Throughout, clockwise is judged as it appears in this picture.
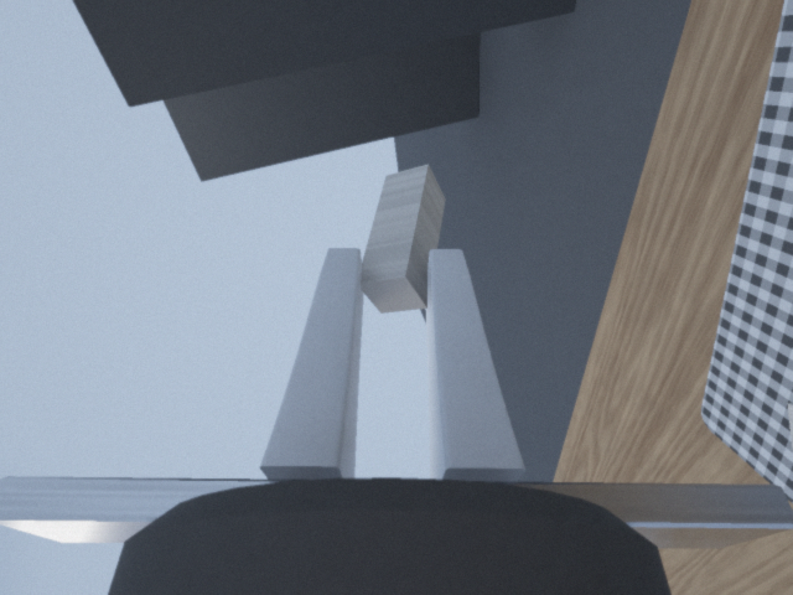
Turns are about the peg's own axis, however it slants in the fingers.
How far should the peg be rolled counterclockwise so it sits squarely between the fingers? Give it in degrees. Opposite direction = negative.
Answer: -26
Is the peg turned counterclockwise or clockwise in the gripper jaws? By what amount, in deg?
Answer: 26° counterclockwise
